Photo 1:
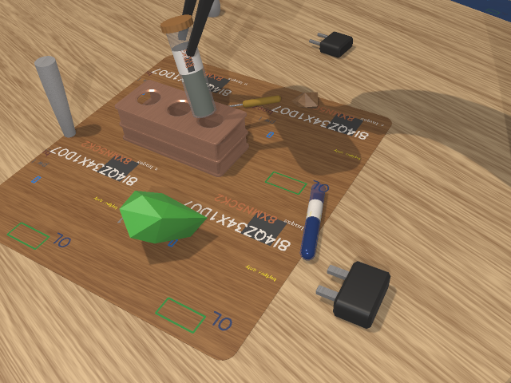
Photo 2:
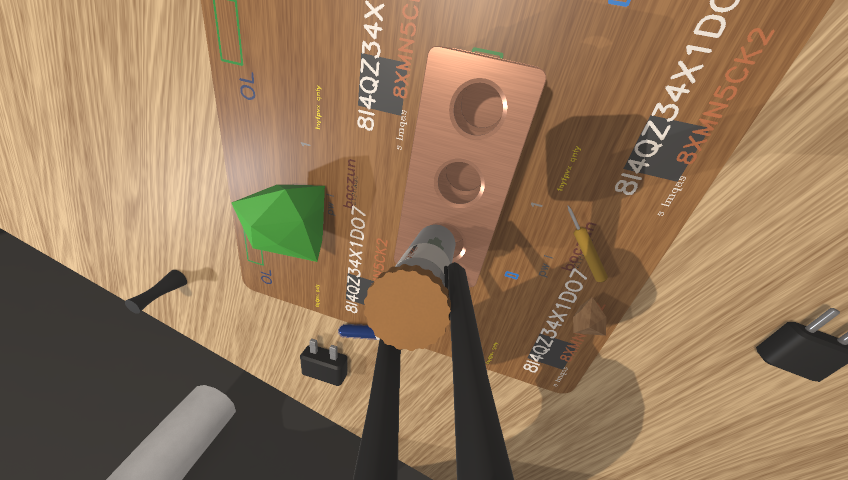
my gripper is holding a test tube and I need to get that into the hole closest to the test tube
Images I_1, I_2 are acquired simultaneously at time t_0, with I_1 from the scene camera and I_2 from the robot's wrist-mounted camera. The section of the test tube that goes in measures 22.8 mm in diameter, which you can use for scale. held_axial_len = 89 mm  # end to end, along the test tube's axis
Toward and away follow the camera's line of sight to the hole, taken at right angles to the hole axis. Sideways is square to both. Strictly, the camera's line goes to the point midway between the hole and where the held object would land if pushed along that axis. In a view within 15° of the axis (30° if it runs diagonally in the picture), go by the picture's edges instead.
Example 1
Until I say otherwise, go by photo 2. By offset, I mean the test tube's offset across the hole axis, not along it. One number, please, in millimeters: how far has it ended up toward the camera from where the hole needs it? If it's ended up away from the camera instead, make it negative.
+2.5 mm
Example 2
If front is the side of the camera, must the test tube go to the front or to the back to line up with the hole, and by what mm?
To the back, 2.5 mm.
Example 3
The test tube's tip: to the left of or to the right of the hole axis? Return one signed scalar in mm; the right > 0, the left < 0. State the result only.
-4.1
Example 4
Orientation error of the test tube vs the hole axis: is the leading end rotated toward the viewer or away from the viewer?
Away
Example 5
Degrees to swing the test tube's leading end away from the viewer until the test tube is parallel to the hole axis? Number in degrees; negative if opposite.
-16
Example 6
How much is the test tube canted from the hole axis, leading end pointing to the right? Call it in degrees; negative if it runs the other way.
-1
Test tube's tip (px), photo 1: [204, 113]
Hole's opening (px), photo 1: [210, 119]
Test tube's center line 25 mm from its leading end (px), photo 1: [197, 88]
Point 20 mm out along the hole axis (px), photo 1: [208, 101]
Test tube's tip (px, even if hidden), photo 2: [435, 243]
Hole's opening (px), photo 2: [443, 243]
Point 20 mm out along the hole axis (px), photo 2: [436, 260]
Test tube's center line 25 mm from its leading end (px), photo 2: [430, 255]
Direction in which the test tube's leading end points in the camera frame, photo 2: [0.14, -0.26, 0.96]
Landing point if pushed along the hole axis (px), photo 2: [438, 237]
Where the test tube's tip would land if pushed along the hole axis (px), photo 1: [205, 120]
